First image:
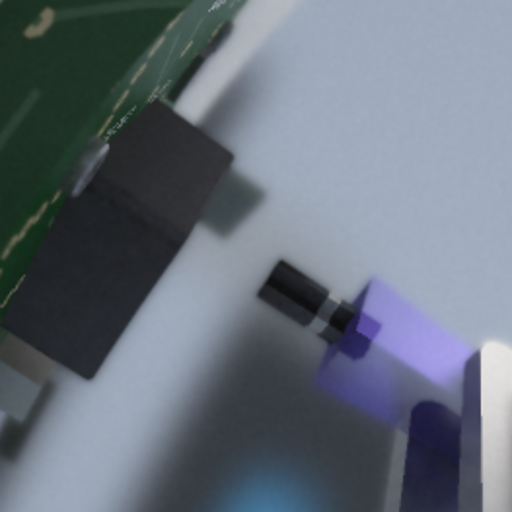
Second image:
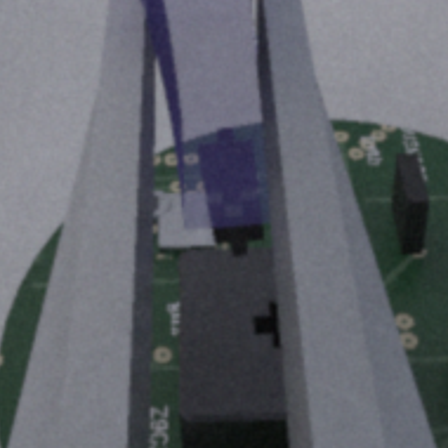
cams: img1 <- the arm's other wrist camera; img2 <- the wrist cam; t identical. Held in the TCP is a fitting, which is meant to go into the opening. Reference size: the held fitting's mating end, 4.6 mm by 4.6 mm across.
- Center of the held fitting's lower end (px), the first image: (266, 276)
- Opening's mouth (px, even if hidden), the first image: (163, 265)
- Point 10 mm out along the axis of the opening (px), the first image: (247, 321)
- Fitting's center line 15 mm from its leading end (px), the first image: (391, 357)
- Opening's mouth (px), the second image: (281, 323)
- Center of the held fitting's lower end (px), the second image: (239, 236)
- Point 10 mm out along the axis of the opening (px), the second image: (283, 251)
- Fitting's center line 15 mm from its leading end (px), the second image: (222, 125)
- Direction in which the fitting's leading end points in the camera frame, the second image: [0.12, 0.75, 0.66]
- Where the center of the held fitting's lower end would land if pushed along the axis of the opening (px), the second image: (240, 301)
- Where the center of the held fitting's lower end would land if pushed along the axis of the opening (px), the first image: (191, 224)

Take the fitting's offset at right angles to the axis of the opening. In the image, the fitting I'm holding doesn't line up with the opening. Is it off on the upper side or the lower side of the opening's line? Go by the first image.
upper

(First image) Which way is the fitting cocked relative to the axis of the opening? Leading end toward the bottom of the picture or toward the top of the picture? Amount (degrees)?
1.2° down

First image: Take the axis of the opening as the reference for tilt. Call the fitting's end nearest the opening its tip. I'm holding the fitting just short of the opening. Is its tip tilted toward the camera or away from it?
Away from the camera.

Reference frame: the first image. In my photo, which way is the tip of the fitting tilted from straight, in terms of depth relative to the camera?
Away from the camera

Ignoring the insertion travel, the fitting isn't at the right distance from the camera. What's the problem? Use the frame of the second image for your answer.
It's too far from the camera.

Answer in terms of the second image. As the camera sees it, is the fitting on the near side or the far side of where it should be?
the far side
